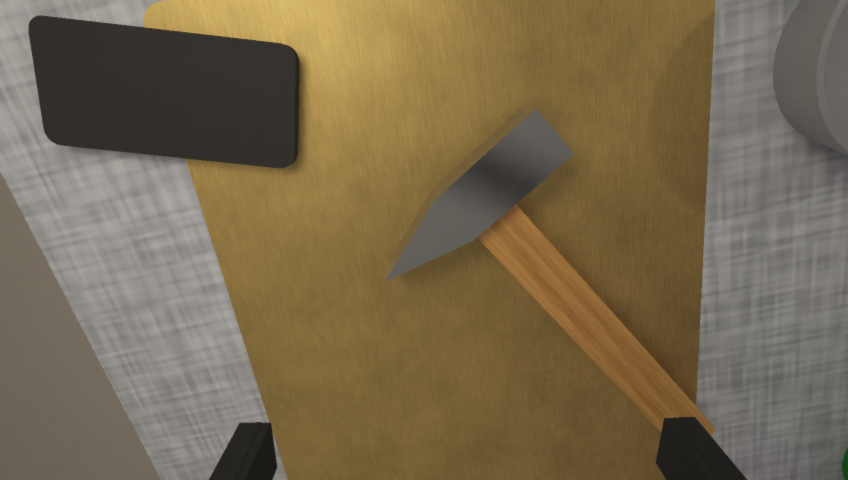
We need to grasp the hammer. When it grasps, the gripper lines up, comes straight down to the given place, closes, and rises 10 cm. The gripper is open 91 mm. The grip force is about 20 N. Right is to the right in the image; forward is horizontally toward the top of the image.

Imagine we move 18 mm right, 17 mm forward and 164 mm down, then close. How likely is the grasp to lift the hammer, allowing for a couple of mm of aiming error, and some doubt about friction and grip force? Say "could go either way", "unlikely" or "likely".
could go either way
